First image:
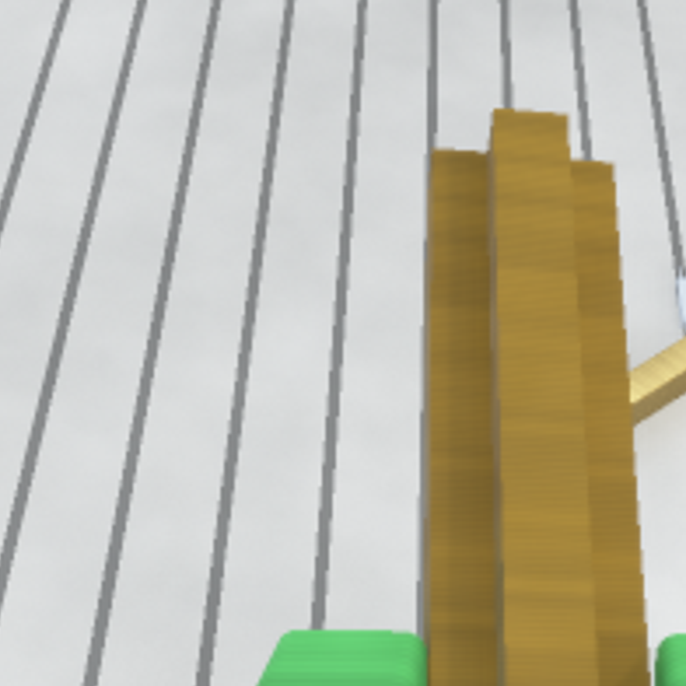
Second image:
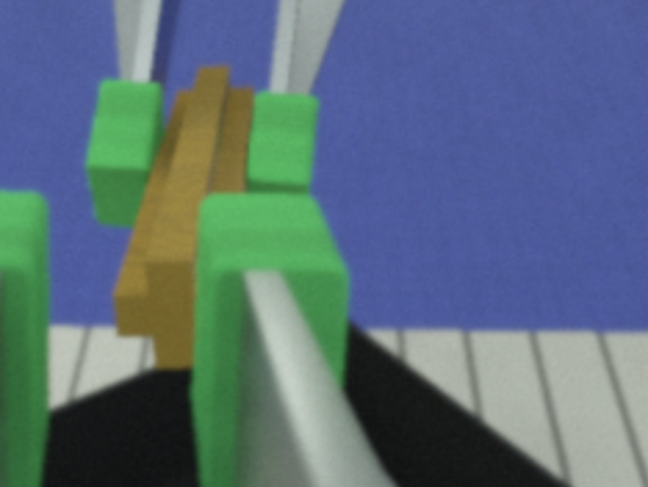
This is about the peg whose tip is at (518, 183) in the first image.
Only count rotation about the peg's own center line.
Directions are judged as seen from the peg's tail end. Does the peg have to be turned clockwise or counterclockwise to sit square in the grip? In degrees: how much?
8 deg counterclockwise
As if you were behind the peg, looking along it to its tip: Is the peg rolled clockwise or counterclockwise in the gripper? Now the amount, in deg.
8 deg clockwise
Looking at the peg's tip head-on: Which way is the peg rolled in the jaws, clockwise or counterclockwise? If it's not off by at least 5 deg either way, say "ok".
Counterclockwise
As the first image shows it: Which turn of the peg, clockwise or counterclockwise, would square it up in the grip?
Counterclockwise
